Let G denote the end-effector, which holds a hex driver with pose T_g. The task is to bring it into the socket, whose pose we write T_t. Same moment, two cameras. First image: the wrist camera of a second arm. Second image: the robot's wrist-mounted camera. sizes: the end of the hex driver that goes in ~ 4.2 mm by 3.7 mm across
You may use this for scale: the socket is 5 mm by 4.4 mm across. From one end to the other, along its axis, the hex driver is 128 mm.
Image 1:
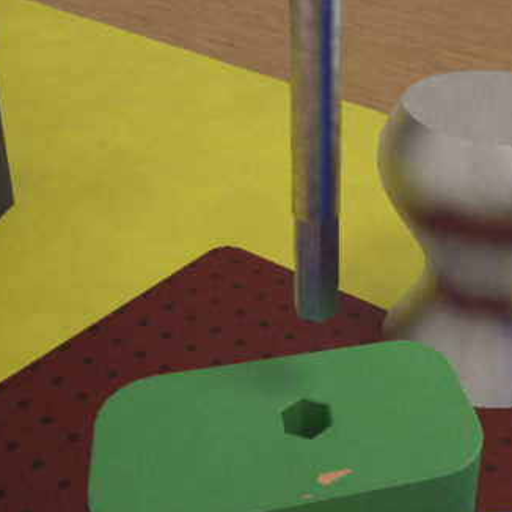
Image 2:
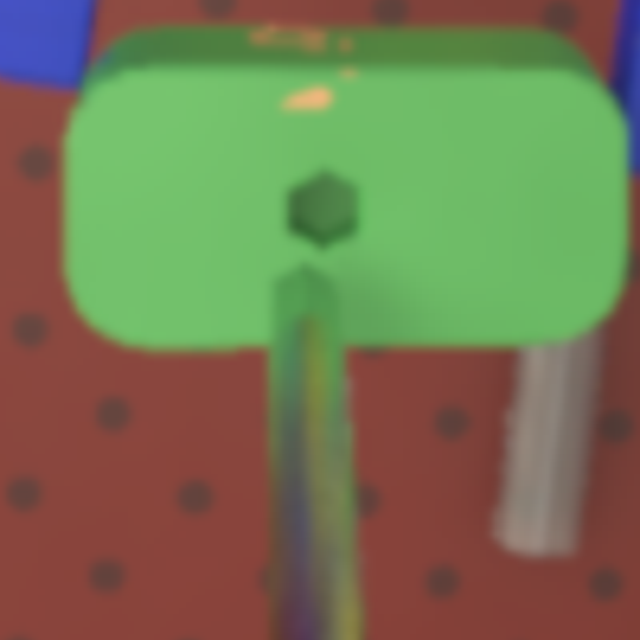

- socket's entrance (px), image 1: (306, 416)
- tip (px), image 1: (316, 310)
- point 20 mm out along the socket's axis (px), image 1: (307, 228)
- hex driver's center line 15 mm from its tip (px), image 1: (316, 157)
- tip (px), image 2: (304, 295)
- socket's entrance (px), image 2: (325, 211)
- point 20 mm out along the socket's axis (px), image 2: (333, 290)
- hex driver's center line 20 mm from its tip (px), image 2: (308, 413)
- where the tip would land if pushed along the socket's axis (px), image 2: (302, 258)
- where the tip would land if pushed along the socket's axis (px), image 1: (315, 390)
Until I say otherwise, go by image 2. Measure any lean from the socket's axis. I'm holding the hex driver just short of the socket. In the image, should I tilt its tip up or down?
Down
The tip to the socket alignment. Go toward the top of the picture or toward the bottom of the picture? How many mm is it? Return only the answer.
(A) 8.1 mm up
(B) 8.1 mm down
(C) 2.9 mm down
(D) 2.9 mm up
D
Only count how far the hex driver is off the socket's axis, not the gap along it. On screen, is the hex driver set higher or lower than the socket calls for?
lower
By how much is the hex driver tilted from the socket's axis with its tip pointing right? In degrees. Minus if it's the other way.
0
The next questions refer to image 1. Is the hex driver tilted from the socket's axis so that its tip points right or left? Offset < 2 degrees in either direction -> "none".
none
